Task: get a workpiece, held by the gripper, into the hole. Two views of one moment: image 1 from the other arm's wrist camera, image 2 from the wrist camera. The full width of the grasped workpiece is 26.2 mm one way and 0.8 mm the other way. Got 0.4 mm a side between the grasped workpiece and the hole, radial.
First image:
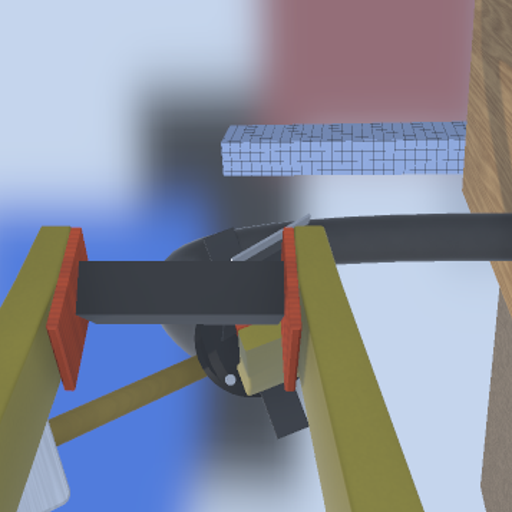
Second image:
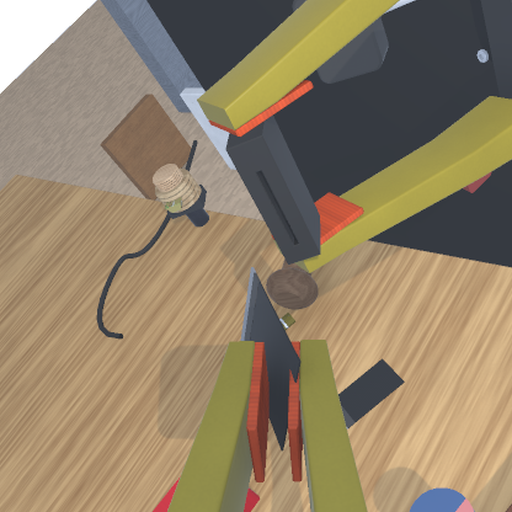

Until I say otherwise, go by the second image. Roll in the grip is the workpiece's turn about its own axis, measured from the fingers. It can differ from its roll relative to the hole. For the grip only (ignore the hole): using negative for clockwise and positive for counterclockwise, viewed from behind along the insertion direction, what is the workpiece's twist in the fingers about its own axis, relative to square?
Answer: -12°
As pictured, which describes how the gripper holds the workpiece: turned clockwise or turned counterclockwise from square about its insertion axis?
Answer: It's held turned clockwise from square.
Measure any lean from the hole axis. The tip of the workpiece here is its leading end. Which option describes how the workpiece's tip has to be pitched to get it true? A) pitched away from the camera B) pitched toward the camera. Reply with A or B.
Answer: B
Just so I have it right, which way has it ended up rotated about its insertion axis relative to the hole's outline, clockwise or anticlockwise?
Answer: Clockwise
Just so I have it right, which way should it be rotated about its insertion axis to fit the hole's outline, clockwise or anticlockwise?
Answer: Anticlockwise
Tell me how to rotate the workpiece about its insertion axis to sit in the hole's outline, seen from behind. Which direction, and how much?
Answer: Counterclockwise, 35 degrees
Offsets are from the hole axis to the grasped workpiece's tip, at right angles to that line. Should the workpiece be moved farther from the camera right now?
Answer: No
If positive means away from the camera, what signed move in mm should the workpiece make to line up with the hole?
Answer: -26.4 mm
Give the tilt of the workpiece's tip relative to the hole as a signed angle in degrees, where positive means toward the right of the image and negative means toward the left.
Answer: -15°
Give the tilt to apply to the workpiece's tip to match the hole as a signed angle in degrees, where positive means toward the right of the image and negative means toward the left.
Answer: +15°
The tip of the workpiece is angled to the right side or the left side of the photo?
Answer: It is angled to the left side.
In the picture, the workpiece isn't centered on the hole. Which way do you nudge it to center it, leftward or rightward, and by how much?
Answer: Rightward, 6.5 mm
